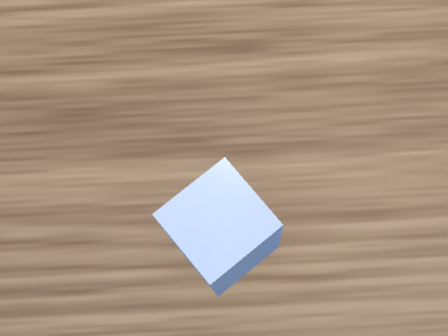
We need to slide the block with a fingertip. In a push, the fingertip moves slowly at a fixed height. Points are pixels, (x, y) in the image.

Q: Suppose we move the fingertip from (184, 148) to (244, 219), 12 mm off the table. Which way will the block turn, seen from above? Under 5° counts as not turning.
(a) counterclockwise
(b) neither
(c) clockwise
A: c
